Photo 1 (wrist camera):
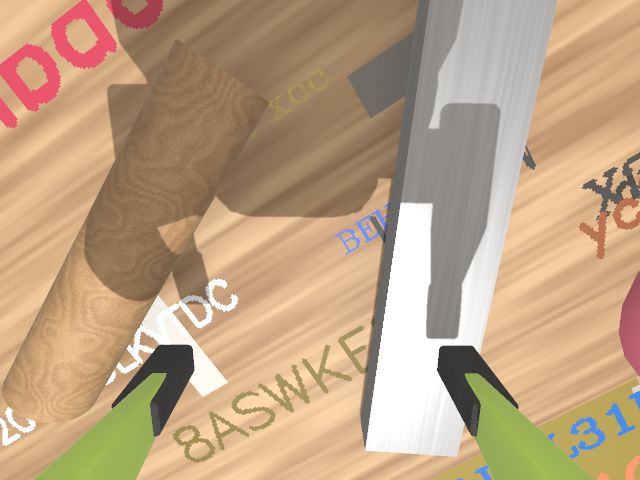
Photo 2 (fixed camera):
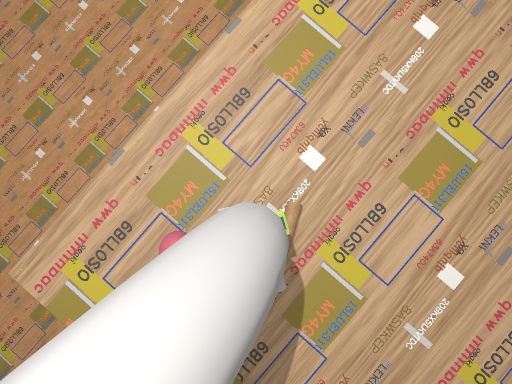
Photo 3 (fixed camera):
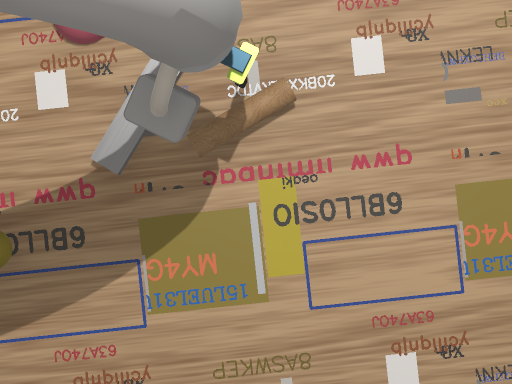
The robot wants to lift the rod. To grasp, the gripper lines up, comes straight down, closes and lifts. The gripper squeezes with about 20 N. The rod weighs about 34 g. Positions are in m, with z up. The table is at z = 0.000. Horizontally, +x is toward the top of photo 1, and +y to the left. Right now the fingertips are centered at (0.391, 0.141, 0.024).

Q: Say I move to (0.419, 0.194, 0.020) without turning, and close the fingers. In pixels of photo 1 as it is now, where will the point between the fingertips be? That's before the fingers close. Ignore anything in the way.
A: (117, 259)

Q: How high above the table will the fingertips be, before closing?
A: 0.020 m

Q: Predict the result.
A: It slips out of the fingers as they lift.

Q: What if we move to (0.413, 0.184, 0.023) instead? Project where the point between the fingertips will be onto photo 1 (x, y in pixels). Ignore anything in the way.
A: (151, 284)

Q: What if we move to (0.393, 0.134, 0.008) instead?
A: (336, 325)
